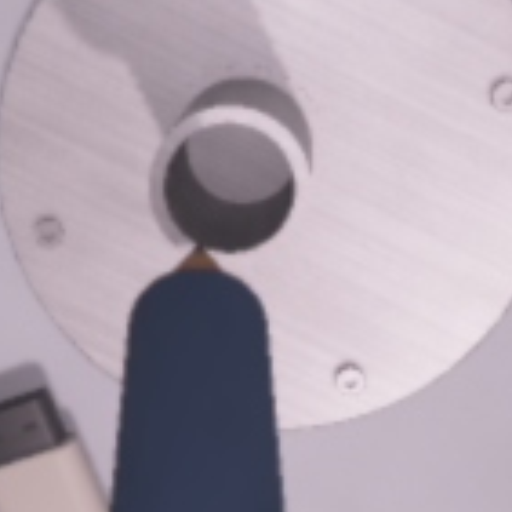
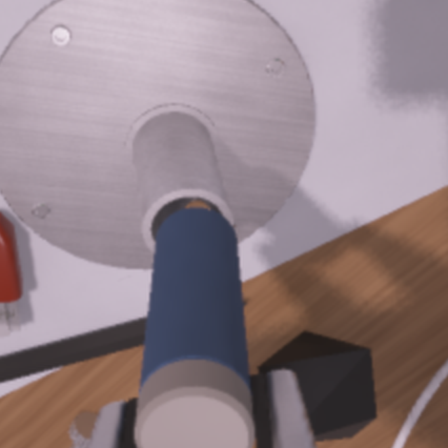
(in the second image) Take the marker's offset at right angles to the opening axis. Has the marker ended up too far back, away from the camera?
No
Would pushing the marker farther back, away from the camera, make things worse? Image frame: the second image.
No
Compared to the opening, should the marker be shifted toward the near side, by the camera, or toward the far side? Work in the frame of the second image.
Toward the far side, 9 mm.
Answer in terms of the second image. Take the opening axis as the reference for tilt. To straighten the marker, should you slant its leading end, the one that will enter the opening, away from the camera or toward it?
toward
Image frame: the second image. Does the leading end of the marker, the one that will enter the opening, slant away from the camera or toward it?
away
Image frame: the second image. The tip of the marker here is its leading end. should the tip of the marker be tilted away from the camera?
no
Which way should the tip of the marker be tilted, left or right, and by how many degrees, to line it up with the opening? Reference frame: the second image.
Left, 5 degrees
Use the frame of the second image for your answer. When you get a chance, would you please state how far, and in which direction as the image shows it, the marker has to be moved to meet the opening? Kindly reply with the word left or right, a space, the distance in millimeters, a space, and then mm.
left 4 mm
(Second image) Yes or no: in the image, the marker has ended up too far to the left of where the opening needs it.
No
